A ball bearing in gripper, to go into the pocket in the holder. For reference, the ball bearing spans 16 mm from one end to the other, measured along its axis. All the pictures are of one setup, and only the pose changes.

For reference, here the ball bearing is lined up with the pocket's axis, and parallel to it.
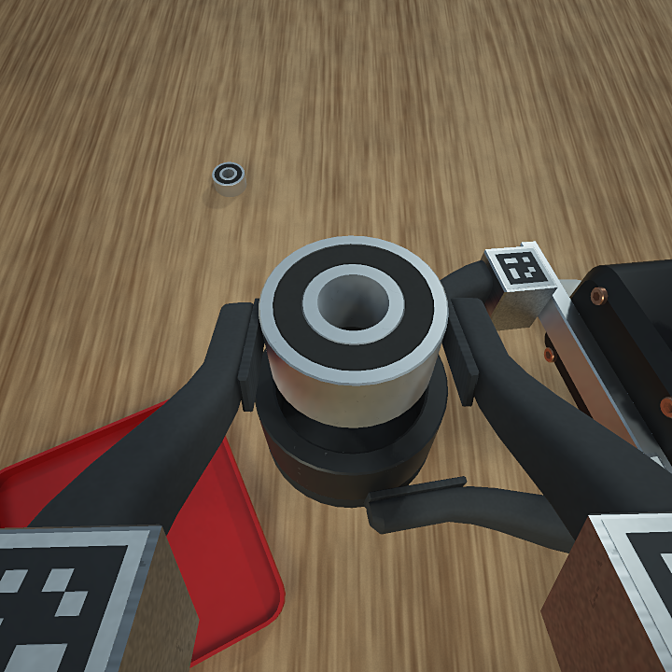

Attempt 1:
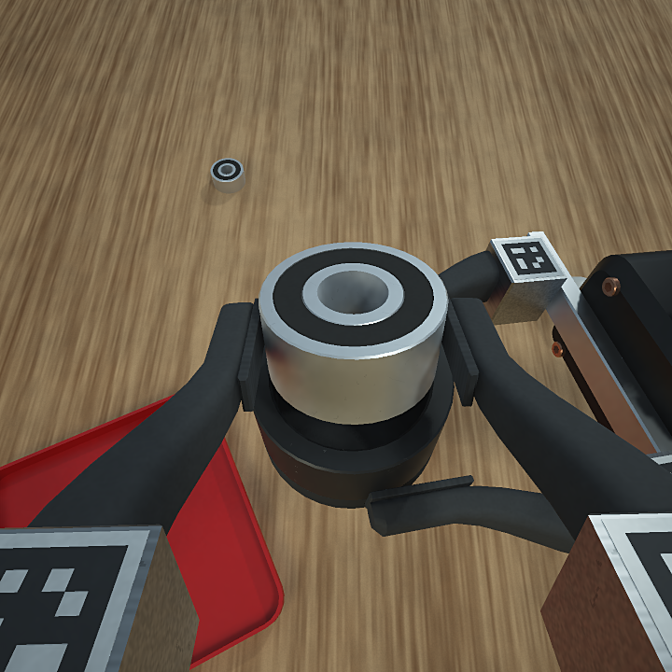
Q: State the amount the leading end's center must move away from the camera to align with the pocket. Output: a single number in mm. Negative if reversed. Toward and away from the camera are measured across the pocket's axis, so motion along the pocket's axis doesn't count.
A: +0.1
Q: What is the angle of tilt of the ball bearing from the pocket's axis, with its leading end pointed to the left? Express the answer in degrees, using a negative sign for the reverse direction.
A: -1

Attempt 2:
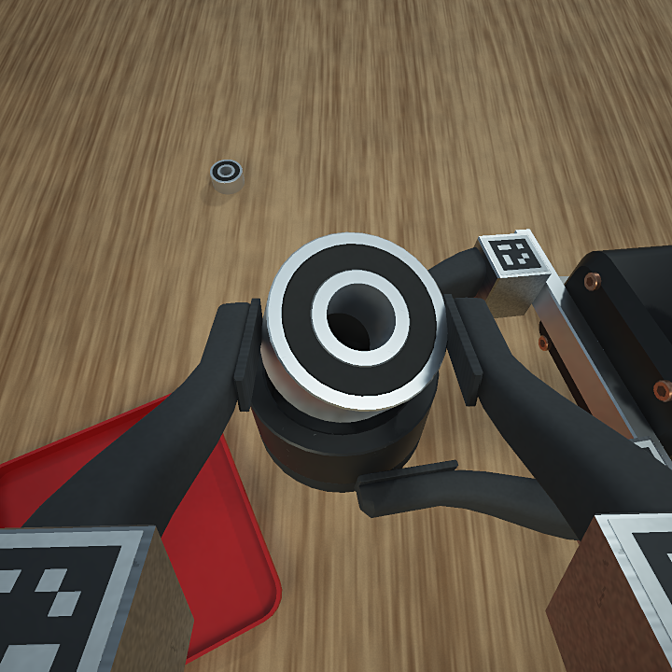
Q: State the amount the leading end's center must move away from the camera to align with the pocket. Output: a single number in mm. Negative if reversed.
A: 0.0
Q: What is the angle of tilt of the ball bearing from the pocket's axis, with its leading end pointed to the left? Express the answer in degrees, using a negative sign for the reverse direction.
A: +13

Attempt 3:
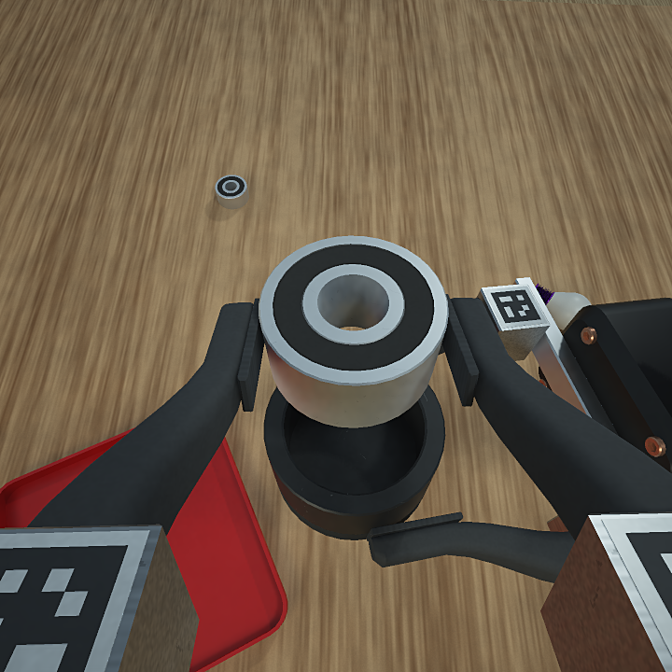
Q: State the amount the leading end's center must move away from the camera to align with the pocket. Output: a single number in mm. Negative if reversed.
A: -4.7
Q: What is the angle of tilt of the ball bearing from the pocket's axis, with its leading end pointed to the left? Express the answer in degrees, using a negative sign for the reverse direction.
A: 0

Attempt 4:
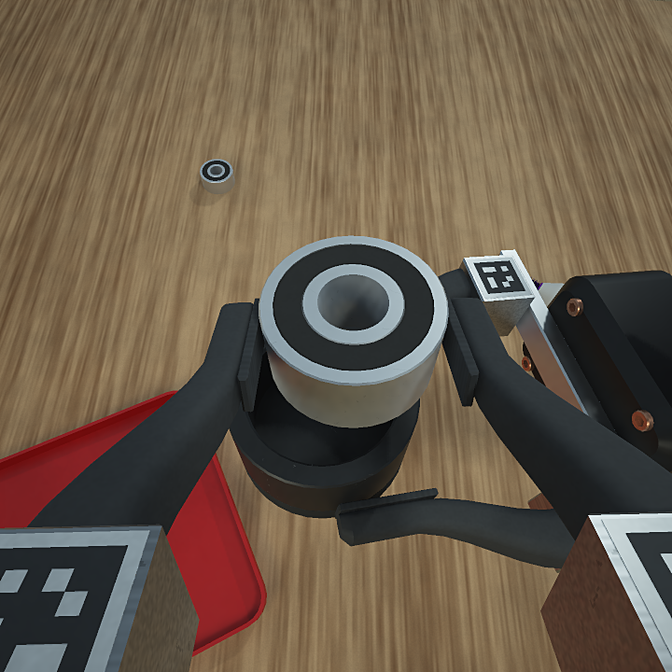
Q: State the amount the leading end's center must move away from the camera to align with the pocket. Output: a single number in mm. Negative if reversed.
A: -2.6
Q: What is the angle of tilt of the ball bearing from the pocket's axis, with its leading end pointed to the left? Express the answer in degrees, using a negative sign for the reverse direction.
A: -1

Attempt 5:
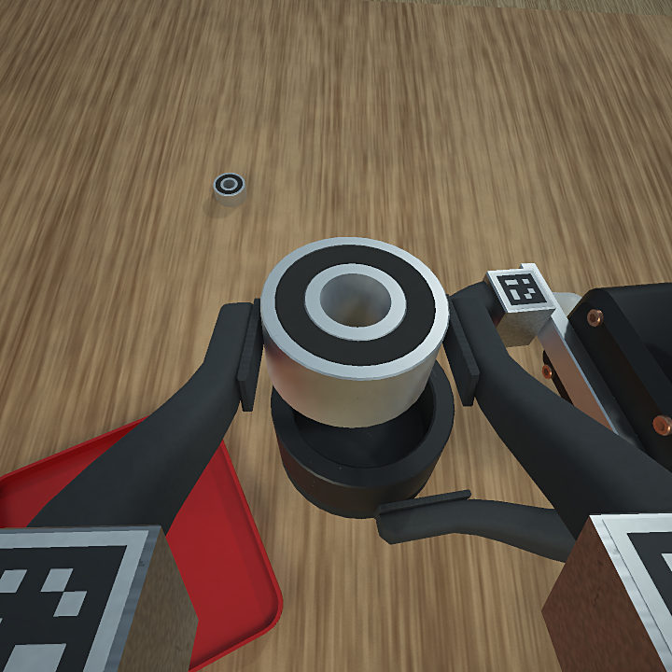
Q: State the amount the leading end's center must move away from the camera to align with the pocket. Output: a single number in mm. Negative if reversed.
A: +0.6
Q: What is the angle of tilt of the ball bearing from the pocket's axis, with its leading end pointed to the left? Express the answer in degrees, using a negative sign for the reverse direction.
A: +3

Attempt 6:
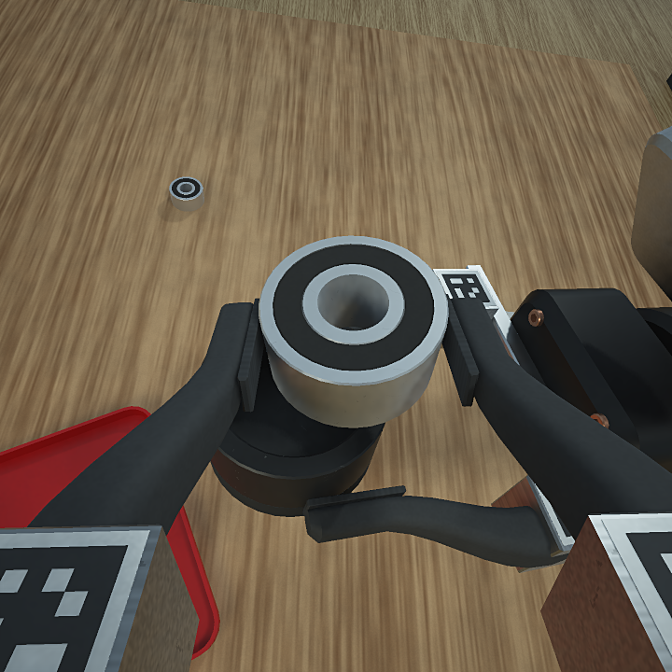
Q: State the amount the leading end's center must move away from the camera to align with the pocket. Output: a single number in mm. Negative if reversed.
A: -1.5
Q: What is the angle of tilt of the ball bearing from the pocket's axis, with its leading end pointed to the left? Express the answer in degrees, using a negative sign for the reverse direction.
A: -6
